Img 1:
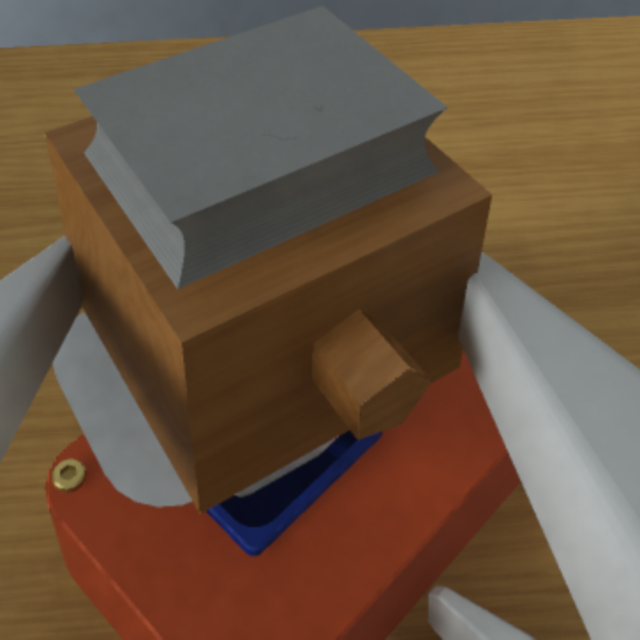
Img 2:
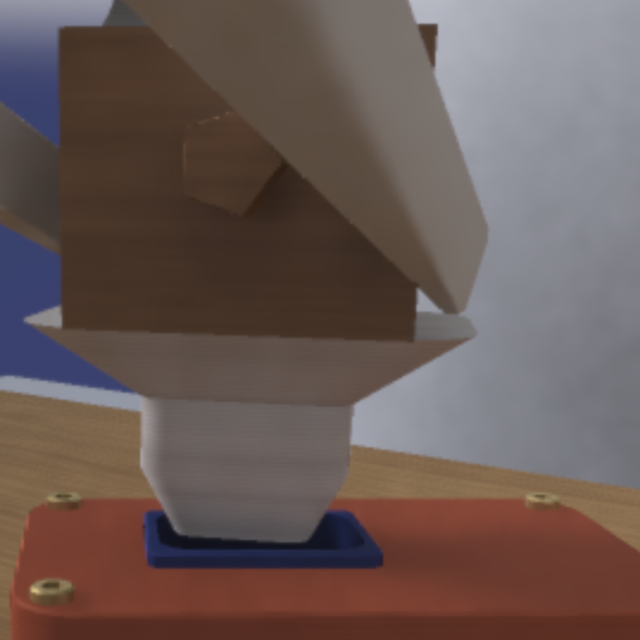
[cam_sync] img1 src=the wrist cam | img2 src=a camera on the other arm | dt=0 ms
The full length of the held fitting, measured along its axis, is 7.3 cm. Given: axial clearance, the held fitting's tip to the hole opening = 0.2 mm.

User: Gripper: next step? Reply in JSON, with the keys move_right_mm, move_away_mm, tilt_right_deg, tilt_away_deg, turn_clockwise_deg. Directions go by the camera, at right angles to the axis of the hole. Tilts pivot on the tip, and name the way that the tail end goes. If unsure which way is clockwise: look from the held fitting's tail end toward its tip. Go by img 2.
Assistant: {"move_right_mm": 1.8, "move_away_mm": -0.7, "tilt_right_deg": 0, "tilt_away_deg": 0, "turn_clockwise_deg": -13}

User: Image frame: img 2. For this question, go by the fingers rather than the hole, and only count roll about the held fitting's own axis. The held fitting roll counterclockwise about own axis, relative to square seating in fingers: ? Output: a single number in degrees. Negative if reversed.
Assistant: 31
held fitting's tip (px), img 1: (265, 445)
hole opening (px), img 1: (276, 442)
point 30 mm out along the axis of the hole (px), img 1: (275, 328)
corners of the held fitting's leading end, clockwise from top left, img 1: (198, 443), (293, 393), (332, 447), (234, 502)
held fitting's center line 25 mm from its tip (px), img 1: (263, 352)
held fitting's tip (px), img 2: (244, 527)
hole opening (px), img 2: (257, 530)
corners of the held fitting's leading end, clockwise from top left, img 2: (186, 512), (313, 520), (308, 544), (171, 535)
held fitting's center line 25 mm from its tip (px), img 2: (251, 350)
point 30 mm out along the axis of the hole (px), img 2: (265, 314)
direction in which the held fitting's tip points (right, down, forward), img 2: [-0.01, 0.96, 0.29]
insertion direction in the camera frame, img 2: [-0.01, 0.96, 0.29]
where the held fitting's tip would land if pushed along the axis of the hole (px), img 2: (244, 528)
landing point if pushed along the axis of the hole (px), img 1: (265, 445)
